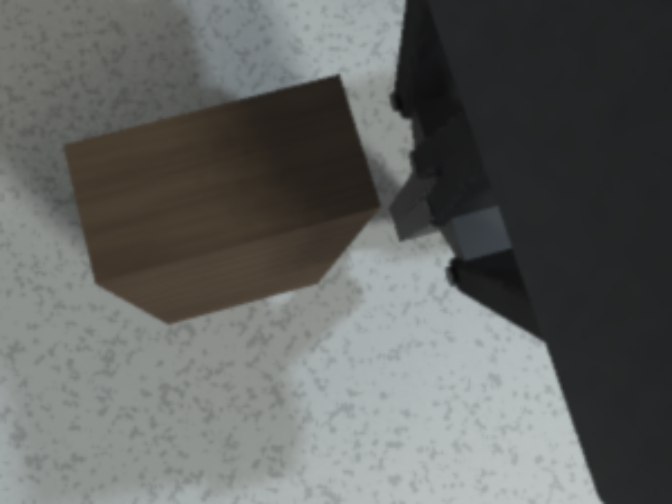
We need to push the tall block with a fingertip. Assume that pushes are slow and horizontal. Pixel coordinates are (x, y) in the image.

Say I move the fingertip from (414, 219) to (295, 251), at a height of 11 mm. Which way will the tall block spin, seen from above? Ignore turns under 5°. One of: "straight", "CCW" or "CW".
straight
